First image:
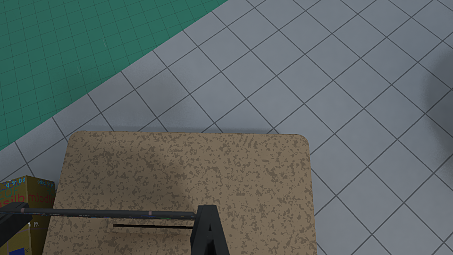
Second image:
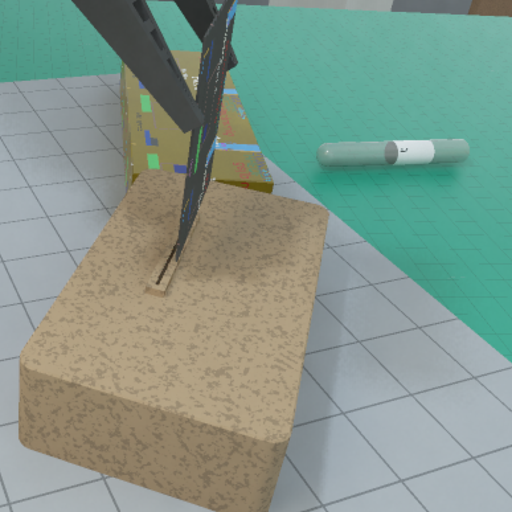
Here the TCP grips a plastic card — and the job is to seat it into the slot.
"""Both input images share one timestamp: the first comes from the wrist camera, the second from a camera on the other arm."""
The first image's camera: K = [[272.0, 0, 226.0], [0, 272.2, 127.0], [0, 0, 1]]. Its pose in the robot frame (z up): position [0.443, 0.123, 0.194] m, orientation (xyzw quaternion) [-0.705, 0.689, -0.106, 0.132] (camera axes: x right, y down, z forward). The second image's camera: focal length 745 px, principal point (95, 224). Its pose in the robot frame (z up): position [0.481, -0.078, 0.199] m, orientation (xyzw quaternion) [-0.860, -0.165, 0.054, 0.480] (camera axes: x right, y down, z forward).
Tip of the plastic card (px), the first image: (146, 217)
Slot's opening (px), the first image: (162, 226)
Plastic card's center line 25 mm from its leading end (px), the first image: (134, 216)
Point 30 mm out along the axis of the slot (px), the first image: (145, 227)
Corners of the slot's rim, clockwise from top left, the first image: (115, 224), (211, 227), (211, 229), (114, 226)
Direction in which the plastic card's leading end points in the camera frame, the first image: [-0.07, 0.33, 0.94]
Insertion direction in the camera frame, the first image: [0.03, 0.33, 0.94]
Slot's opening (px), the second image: (175, 246)
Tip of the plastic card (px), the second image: (193, 219)
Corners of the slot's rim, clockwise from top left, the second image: (189, 213), (192, 214), (159, 283), (156, 282)
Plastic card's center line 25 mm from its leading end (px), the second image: (201, 165)
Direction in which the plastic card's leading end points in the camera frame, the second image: [-0.03, 0.79, 0.62]
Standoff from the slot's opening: 9.7 mm
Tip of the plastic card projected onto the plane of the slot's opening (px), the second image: (190, 240)
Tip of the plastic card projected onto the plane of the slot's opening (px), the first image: (152, 218)

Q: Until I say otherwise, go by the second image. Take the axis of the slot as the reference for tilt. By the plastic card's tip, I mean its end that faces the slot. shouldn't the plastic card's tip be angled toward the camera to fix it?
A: yes

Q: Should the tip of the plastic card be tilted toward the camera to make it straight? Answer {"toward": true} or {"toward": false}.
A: {"toward": true}

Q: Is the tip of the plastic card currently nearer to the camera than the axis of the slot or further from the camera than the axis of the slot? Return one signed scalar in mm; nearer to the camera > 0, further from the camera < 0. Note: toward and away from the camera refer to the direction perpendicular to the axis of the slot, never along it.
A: -5.7

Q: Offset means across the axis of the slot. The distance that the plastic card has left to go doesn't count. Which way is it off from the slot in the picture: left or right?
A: Right

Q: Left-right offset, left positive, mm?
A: -5.2 mm
